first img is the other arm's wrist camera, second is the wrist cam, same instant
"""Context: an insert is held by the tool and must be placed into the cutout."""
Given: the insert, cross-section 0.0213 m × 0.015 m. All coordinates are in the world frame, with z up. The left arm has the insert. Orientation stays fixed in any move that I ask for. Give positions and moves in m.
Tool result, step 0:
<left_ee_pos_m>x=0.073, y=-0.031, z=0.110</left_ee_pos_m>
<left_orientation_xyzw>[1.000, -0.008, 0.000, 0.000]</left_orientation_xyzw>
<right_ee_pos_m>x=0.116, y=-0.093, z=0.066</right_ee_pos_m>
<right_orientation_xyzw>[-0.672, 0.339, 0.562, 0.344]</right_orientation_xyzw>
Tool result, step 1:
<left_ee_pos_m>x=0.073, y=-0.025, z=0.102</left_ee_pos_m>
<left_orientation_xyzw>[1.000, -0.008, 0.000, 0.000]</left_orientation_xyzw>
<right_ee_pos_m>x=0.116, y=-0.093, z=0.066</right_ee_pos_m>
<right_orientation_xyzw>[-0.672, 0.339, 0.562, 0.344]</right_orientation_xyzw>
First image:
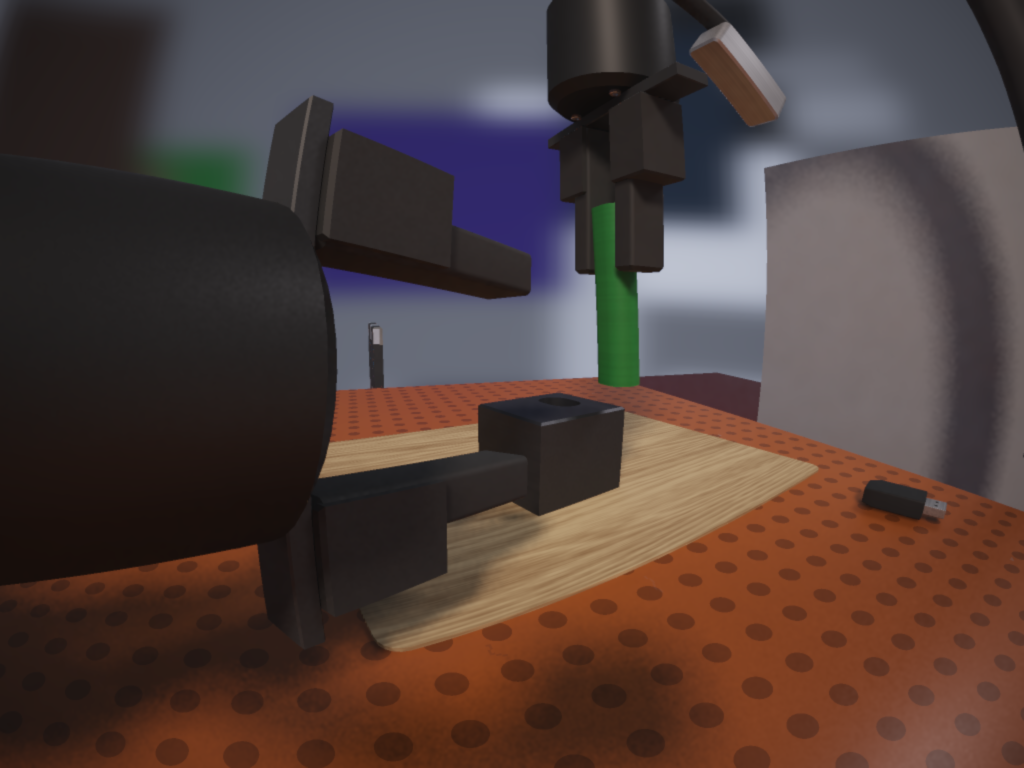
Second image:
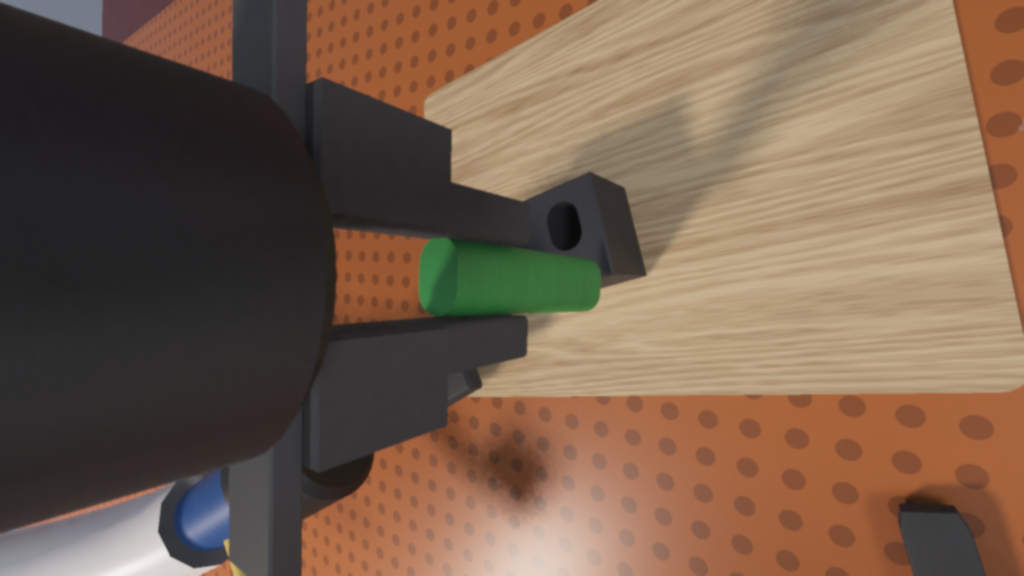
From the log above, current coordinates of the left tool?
x=0.073, y=-0.025, z=0.102
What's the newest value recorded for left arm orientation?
[1.000, -0.008, 0.000, 0.000]
